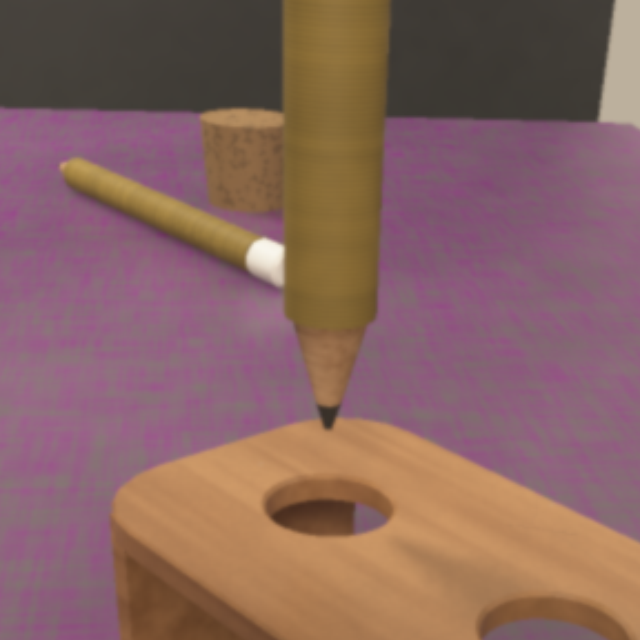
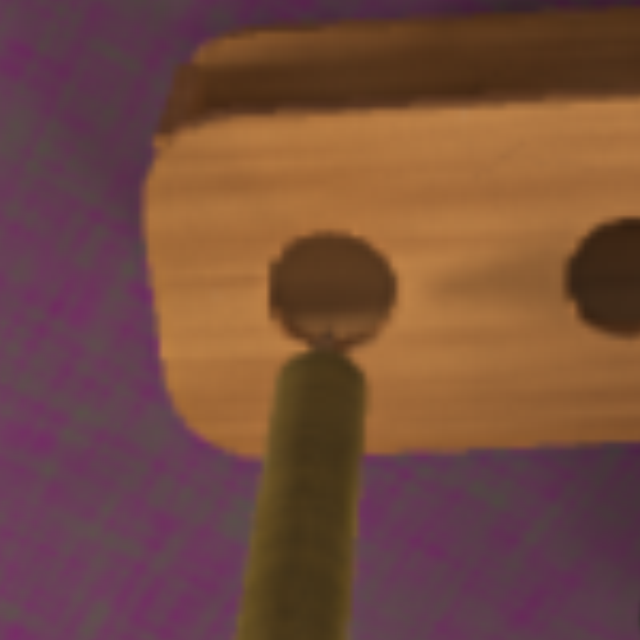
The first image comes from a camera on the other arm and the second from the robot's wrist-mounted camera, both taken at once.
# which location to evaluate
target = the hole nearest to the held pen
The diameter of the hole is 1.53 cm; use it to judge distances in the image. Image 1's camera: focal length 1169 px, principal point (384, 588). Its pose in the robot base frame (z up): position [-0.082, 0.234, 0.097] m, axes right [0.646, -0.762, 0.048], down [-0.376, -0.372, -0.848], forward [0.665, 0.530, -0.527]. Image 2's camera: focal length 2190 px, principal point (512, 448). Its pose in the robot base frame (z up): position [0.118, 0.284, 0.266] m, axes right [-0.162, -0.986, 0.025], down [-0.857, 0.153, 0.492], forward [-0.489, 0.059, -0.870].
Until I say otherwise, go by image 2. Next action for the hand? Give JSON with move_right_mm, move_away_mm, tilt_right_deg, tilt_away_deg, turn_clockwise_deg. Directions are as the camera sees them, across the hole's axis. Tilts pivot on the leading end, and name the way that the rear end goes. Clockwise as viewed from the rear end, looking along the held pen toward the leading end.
{"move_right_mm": 0.0, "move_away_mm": -0.5, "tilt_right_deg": 0, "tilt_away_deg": 0, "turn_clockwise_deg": 0}
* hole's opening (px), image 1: (329, 503)
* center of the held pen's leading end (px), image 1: (328, 428)
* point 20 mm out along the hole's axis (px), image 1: (333, 343)
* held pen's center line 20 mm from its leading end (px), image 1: (331, 254)
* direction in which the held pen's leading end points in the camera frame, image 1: [-0.04, 0.85, 0.52]
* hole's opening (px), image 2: (332, 293)
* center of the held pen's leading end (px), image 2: (328, 334)
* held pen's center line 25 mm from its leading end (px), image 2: (315, 441)
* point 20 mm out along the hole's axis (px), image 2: (323, 371)
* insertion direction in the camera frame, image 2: [-0.02, -0.49, 0.87]
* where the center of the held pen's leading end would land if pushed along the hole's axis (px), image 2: (332, 296)
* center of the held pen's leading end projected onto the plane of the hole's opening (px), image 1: (326, 504)
